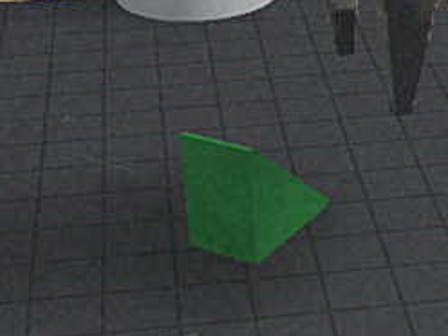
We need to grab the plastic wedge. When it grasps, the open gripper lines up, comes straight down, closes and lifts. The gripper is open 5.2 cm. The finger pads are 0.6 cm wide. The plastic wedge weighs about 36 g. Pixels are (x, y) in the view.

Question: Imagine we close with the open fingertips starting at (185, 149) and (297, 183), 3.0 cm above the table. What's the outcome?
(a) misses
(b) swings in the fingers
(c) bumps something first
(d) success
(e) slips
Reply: d
